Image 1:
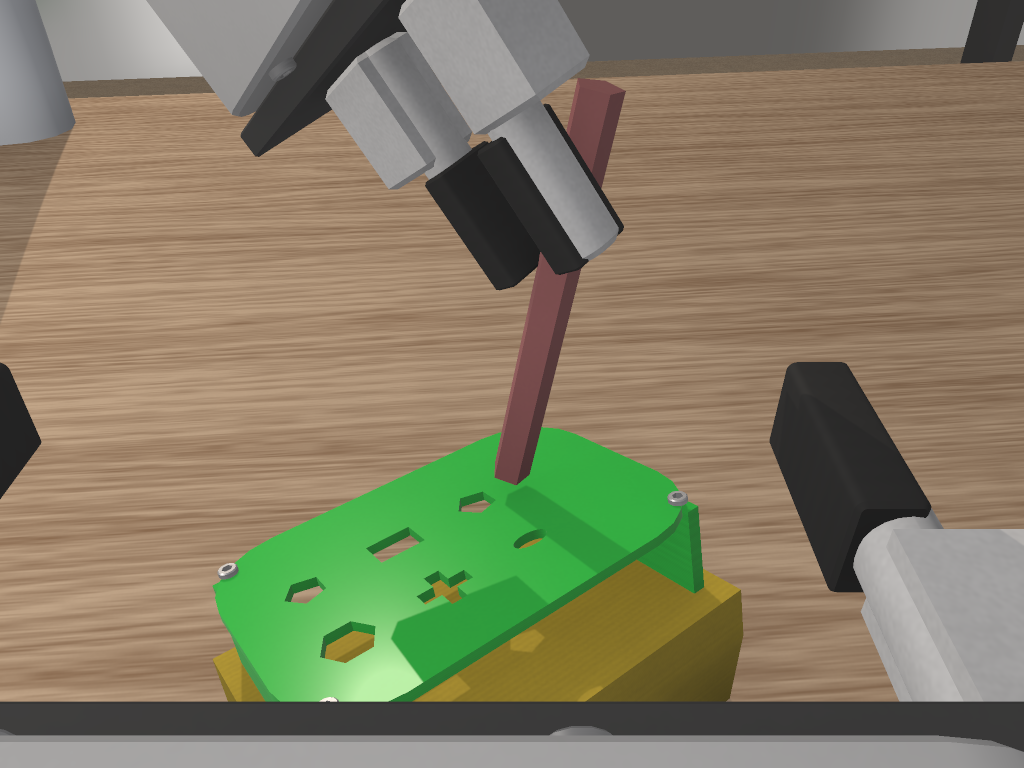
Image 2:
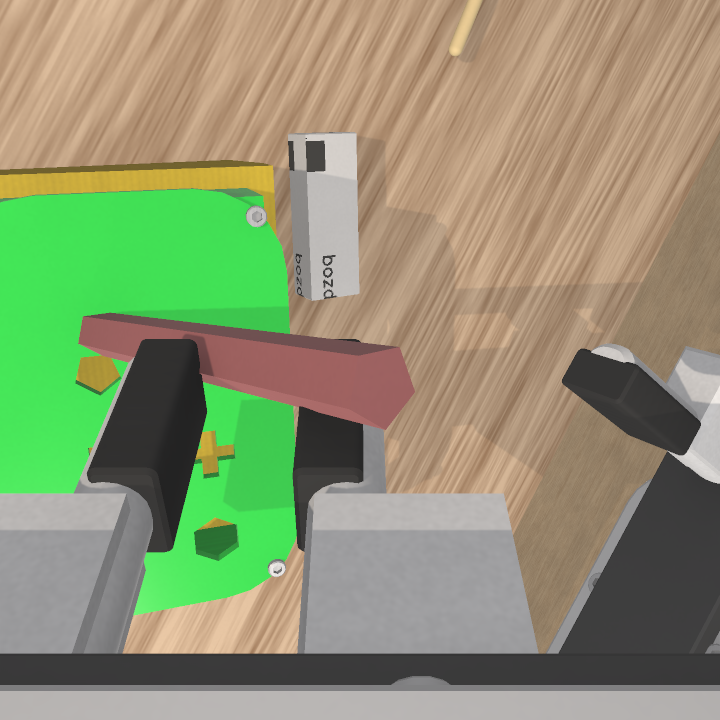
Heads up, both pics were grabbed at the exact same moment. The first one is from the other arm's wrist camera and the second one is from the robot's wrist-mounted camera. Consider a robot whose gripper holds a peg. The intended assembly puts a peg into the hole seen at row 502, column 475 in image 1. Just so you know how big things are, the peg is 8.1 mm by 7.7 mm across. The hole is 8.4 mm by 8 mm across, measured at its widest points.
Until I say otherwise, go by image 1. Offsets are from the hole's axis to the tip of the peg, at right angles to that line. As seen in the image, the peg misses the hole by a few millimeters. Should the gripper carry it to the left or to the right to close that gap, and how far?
To the left, 9 mm

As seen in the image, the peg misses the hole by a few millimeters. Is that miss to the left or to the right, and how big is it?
To the right, 9 mm

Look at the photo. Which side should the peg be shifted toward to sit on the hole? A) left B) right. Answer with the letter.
A

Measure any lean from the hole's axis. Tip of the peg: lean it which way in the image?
Right

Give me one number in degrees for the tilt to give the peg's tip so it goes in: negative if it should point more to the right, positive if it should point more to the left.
-17°

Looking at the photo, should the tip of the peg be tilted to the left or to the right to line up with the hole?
To the right.

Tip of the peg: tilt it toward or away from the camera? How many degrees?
Toward, 14°

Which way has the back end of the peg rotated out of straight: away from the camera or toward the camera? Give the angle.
Toward the camera, 14°

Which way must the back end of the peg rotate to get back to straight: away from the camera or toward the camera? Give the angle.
Away from the camera, 14°

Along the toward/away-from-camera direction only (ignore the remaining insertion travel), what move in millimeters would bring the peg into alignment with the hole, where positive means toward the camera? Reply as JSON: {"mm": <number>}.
{"mm": 3}
